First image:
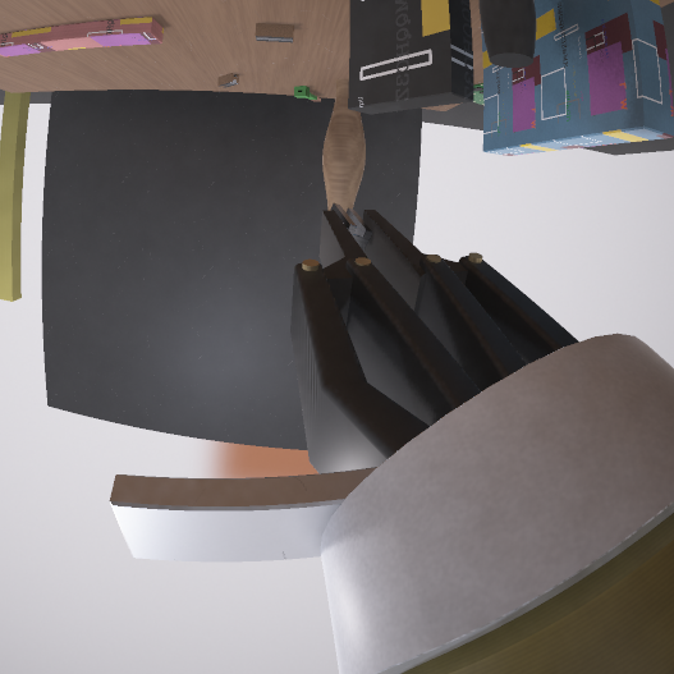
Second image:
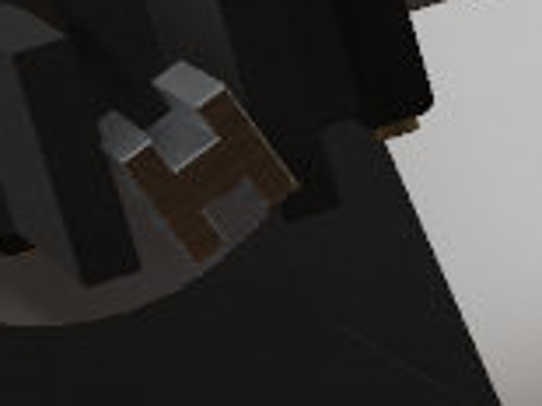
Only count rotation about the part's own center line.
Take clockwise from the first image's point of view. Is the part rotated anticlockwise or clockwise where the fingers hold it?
Clockwise
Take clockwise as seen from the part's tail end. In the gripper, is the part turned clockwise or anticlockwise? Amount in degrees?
Clockwise, 19°
